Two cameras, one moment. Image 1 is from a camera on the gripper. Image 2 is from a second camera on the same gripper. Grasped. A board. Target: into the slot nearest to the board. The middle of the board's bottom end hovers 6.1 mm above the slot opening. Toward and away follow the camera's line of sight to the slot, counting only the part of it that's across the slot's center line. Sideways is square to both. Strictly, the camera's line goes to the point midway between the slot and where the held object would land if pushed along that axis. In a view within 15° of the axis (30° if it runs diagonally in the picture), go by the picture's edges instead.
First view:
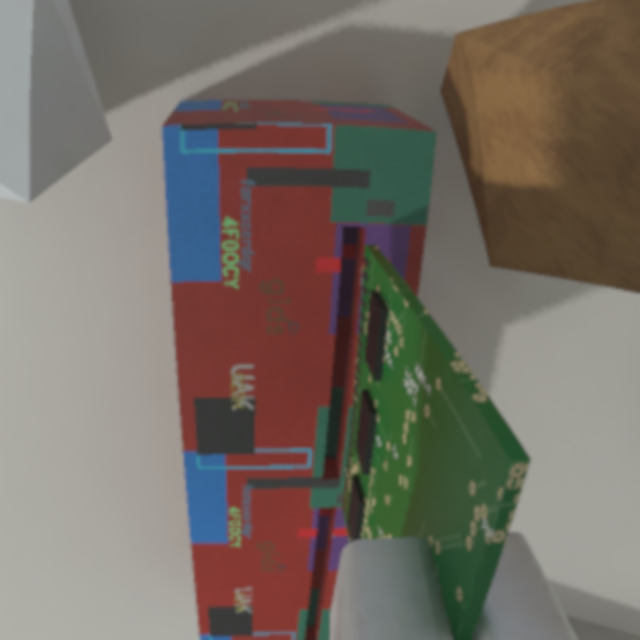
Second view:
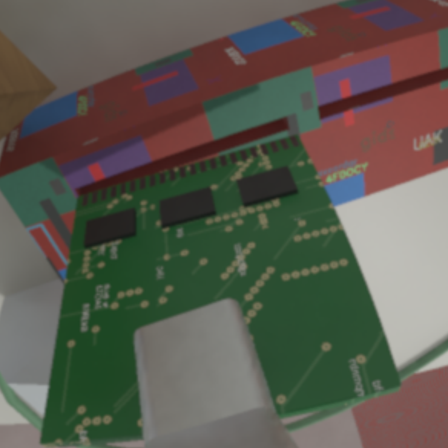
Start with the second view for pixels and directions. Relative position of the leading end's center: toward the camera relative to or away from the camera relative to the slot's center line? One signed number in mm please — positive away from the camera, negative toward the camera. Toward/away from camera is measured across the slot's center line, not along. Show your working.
The second view: leading end at x=185, y=167, slot at x=182, y=158
The first view: leading end at x=358, y=389, slot at x=342, y=367
Let g be the gap along the axis, d the offset away from the second view's camera, and s the offset to the right in the second view
s ≈ 0.1 mm
In the second view it looks 2.0 mm out along the axis: 0.54 g + 0.84 d = 2.0
In the first view it looks 3.8 mm out along the axis: 0.53 g - 0.29 d + 0.79 s = 3.8
Solving: g = 6.2 mm, d = -1.6 mm
Answer: -1.6

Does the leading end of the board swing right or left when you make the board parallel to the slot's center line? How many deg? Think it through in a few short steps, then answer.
Leading end at x=185, y=167
30 mm back along its center line: x=201, y=286
If it were straight, that would be at x=218, y=281
The difference has a component of 17.5 px left
At about 6.85 px/mm, that's 17.5 / 6.85 = 2.6 mm
Its tail end leans asin(2.6 / 30) = 5° that way, so its leading end points right
Answer: left, 5°
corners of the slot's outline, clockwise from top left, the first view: x=342, y=226, x=366, y=226, x=340, y=479, x=322, y=479
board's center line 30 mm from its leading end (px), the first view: x=401, y=514
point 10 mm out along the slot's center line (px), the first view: x=352, y=402
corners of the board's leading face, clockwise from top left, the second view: x=78, y=195, x=295, y=133, x=296, y=140, x=82, y=201
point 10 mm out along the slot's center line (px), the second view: x=190, y=186
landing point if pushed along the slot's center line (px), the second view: x=180, y=151
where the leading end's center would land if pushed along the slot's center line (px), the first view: x=352, y=368
